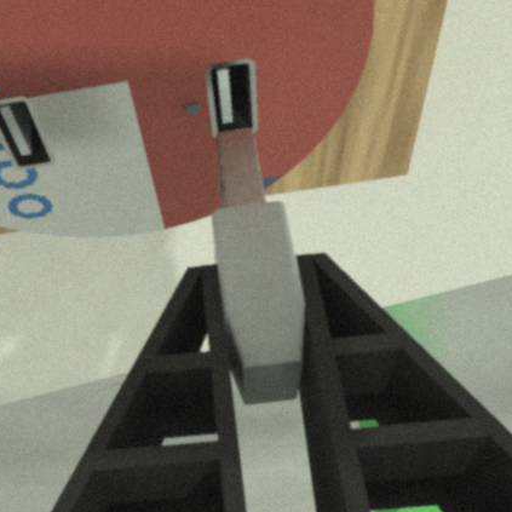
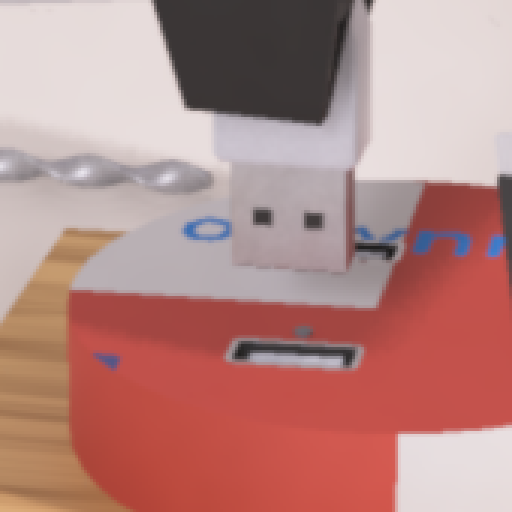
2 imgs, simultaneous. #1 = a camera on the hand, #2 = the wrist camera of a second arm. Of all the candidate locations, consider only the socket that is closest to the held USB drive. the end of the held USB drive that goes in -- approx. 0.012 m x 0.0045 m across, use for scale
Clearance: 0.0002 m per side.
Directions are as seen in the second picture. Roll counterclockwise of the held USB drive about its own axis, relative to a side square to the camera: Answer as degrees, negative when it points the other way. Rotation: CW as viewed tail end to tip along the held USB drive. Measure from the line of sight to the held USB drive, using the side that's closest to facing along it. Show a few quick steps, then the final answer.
Across its tip, its midline runs from [236, 257] to [351, 266]
Square to the camera, that would run from [234, 262] to [352, 261]
So it's rolled about 13° clockwise
=> -13
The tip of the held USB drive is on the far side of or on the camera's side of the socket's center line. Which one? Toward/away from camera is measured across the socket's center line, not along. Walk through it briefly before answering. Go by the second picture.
The second picture: tip at [293, 262], socket at [294, 354]
The first picture: tip at [234, 161], socket at [232, 101]
Let g be the gap along the axis, d the offset away from the second picture's camera, and s the offset to the right in the second picture
s ≈ -0.1 mm
In the second picture it looks 9.3 mm out along the axis: 0.91 g + 0.4 d = 9.3
In the first picture it looks -0.8 mm across the axis (right is positive): -0.99 d - 0.14 s = -0.8
Solving: g = 9.9 mm, d = 0.8 mm
=> far side
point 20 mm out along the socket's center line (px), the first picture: [250, 224]
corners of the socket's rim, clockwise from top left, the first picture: [210, 68], [249, 62], [253, 130], [217, 135]
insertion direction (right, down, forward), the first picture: [-0.05, -0.90, 0.44]
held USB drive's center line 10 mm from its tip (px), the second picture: [293, 170]
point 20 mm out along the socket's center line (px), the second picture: [294, 170]
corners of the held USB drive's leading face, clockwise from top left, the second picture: [241, 249], [355, 258], [346, 275], [230, 266]
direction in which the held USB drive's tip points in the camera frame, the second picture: [-0.01, 0.97, 0.25]
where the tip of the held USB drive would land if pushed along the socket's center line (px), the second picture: [293, 351]
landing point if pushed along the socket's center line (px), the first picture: [226, 103]
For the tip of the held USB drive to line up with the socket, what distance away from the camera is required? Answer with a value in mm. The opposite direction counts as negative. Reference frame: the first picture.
-0.3
